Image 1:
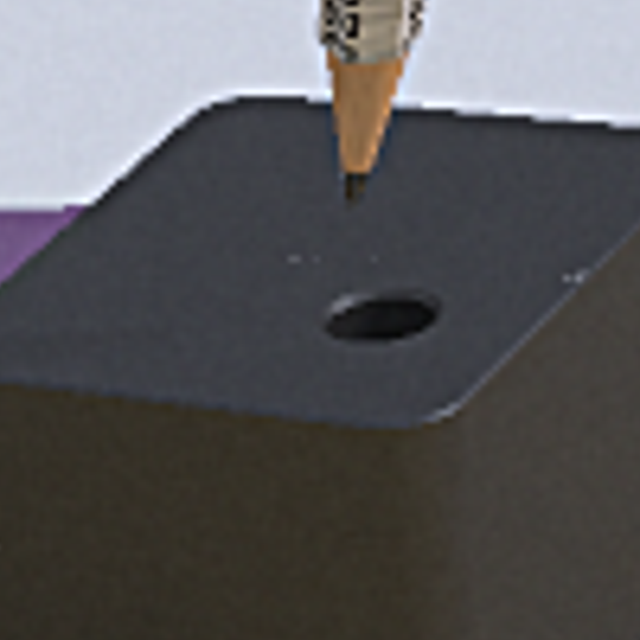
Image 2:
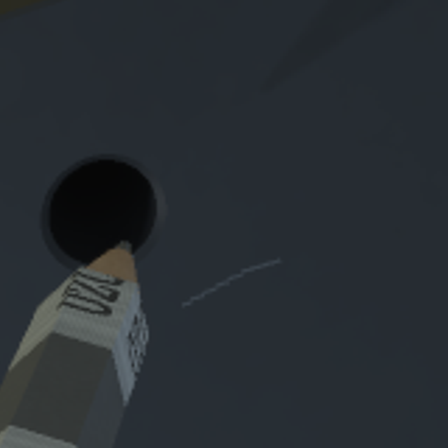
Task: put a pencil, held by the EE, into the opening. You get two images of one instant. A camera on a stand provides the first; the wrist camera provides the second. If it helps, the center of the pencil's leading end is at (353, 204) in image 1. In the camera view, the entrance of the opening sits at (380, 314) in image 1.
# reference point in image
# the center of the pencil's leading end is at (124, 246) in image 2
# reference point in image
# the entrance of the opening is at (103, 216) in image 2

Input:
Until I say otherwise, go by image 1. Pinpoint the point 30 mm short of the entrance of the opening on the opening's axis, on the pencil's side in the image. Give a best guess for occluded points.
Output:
(364, 33)
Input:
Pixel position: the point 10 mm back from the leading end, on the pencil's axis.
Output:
(361, 118)
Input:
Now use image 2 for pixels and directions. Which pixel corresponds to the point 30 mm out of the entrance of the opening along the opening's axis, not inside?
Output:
(127, 344)
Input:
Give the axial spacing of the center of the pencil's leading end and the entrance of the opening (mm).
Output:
13 mm
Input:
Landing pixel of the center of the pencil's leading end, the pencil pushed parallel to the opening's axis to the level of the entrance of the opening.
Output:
(114, 197)
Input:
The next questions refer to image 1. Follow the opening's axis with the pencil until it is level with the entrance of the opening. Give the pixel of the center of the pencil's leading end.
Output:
(360, 319)
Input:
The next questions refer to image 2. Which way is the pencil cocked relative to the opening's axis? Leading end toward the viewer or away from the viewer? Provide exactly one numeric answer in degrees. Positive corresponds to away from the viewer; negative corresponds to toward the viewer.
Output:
+5.7
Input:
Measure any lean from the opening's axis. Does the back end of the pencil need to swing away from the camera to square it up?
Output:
Yes
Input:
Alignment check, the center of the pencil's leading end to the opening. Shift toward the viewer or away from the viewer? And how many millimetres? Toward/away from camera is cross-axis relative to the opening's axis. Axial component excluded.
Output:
Away, 2 mm
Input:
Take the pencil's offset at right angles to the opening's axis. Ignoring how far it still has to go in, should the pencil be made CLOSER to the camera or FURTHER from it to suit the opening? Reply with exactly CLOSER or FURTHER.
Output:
FURTHER
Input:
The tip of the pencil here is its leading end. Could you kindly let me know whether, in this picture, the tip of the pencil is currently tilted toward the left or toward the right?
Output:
The tip is tilted toward the right.
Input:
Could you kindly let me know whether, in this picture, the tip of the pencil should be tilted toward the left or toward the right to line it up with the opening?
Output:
The tip should be tilted toward the left.
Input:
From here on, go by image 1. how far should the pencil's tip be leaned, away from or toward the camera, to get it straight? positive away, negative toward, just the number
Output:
-10.6°
